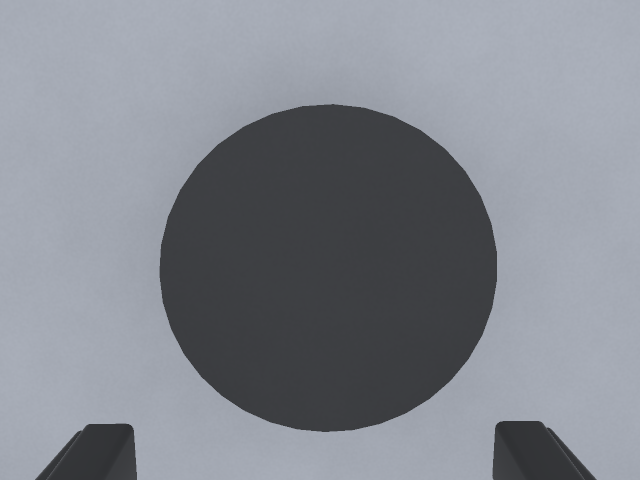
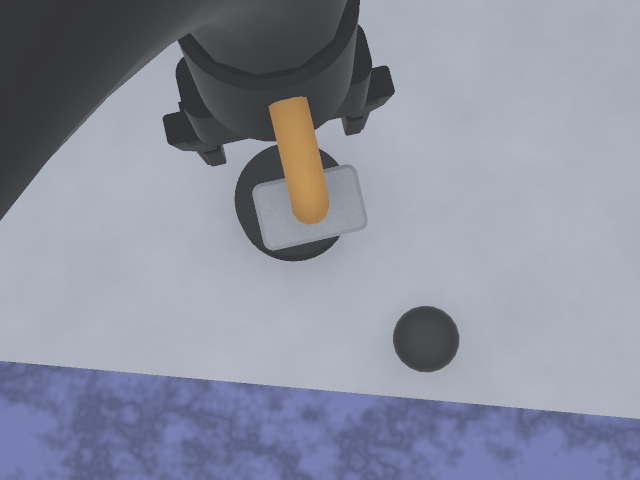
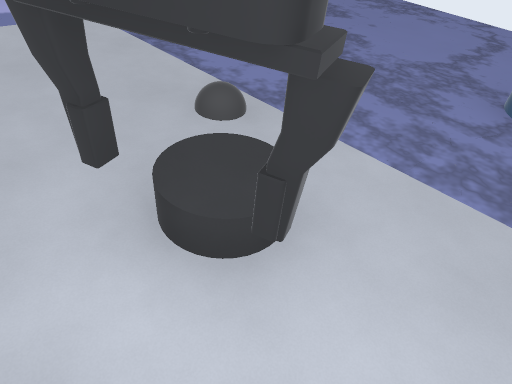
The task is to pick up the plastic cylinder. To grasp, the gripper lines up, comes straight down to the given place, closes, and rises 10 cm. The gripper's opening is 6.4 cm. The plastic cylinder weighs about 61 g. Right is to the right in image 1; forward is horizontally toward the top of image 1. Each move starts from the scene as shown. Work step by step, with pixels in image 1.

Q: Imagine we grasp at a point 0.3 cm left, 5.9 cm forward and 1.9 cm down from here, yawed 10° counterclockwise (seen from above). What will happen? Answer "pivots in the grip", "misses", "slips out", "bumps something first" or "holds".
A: Open fingertips: (137, 148) and (467, 87)
Their height above the table: 1.2 cm
Way in: clear.
The fingers overlap it by 1.1 cm from their tips.
They meet a corner or a slope.
That's too steep for friction to hold.
Answer: slips out

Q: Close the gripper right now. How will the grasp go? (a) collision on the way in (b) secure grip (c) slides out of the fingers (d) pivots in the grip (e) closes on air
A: Open fingertips: (136, 453) and (492, 450)
Their height above the table: 3.1 cm
Way in: clear.
Between the pads: nothing. They close 0.8 cm short of it.
Answer: e
